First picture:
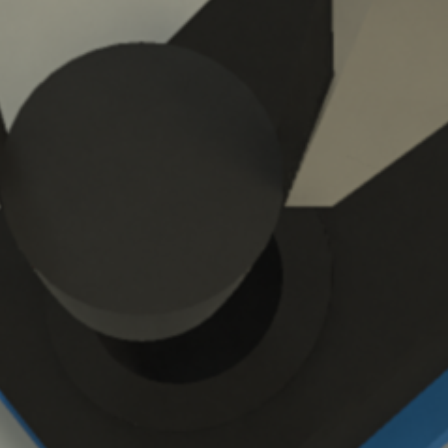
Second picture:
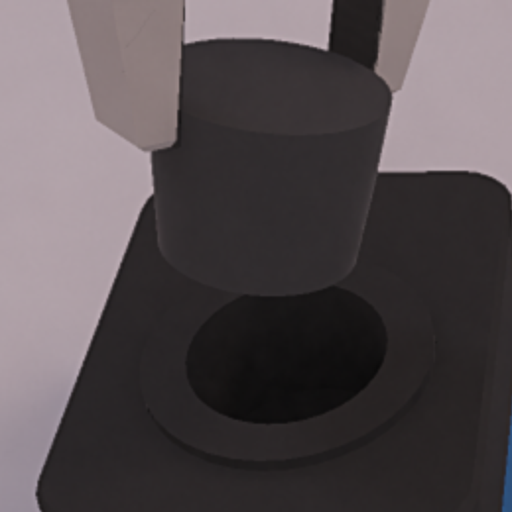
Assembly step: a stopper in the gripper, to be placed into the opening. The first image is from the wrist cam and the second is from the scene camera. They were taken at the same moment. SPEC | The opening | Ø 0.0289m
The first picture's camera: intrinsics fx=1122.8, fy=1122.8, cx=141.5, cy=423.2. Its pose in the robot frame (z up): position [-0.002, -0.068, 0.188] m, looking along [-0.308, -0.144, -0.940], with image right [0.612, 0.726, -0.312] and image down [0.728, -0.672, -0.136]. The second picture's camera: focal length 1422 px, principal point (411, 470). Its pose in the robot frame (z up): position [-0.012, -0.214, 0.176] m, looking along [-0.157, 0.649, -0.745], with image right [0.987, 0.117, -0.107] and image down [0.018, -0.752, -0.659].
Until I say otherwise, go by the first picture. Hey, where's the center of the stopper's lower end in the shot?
(142, 239)
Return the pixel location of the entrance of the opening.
(182, 283)
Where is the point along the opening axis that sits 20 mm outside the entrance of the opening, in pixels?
(137, 242)
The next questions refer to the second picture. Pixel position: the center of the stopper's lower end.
(258, 246)
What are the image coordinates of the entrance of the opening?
(286, 349)
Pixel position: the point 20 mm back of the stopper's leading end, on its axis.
(269, 102)
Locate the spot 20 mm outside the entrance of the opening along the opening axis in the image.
(259, 239)
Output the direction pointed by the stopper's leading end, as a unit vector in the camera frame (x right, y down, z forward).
[-0.13, 0.80, 0.59]
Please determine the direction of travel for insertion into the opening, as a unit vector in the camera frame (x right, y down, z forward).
[0.11, 0.66, 0.74]
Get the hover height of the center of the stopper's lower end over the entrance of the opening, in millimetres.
18.4 mm
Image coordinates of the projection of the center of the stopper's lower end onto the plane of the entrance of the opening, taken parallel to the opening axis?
(282, 346)
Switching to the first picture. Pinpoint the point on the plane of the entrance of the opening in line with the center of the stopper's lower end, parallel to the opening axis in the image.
(182, 276)
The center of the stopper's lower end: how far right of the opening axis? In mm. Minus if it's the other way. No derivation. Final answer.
0.1
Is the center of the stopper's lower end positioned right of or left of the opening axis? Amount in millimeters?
Right, 0.1 mm
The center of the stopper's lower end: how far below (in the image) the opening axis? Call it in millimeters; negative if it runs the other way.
-0.9
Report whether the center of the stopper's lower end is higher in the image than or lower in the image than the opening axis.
Higher
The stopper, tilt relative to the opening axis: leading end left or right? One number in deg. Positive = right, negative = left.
-18
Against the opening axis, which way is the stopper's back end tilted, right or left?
Right
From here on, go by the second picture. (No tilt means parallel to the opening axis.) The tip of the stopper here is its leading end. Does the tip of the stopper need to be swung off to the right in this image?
Yes.
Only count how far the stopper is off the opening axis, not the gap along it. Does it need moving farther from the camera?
No.
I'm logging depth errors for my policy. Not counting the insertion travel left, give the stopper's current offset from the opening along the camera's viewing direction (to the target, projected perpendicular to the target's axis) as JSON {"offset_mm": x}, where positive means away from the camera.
{"offset_mm": 0.8}
